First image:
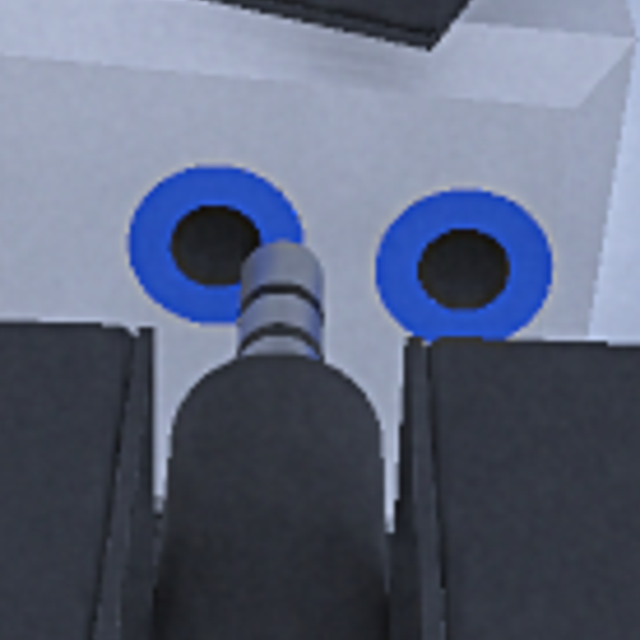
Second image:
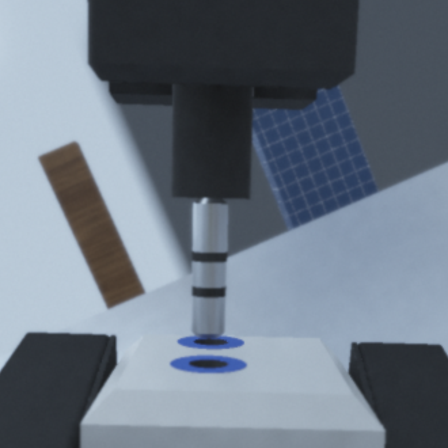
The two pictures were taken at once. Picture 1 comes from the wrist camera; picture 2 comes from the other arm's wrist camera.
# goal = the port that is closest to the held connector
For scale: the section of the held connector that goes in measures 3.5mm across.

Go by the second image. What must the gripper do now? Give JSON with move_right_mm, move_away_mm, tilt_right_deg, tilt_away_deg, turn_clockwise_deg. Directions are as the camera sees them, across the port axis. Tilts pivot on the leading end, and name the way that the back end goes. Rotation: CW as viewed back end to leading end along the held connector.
{"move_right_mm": 0.1, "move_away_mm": -2.9, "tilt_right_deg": 0, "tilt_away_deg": -1, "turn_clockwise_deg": 0}
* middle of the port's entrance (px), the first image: [216, 246]
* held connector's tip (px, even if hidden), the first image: [282, 272]
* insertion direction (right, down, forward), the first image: [0.05, -0.45, 0.89]
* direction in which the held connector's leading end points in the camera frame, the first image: [0.04, -0.45, 0.89]
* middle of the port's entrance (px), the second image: [208, 364]
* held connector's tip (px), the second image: [207, 336]
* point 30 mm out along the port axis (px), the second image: [215, 49]
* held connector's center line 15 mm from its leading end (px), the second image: [211, 188]
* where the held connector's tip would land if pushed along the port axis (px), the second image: [207, 357]
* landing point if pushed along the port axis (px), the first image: [284, 248]
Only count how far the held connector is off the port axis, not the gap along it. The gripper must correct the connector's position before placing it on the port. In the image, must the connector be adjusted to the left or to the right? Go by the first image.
To the left
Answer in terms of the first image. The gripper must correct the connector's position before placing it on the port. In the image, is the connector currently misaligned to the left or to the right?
To the right
